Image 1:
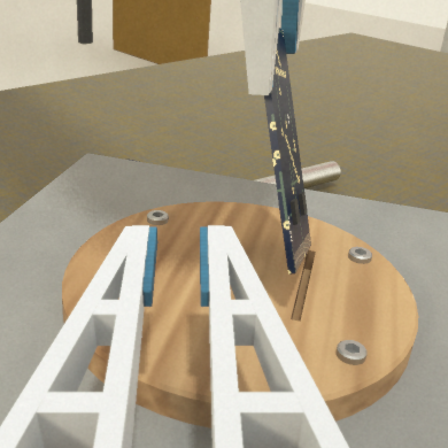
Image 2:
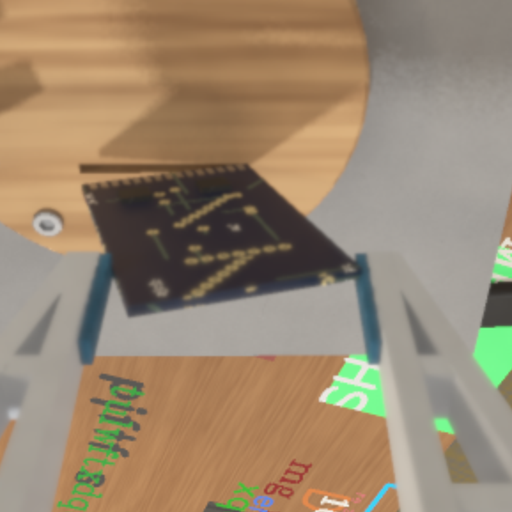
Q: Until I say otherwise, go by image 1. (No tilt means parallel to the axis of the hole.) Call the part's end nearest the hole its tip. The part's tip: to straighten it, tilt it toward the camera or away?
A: Away, by 18°.
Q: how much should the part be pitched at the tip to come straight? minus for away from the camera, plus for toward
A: -18°
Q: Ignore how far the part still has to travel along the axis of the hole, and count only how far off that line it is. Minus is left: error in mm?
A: -1.7 mm
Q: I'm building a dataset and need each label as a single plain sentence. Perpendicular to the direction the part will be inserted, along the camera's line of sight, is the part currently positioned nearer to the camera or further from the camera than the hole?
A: It is positioned further from the camera.
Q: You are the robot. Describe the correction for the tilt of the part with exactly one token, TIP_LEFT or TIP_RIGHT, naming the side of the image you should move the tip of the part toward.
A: TIP_LEFT
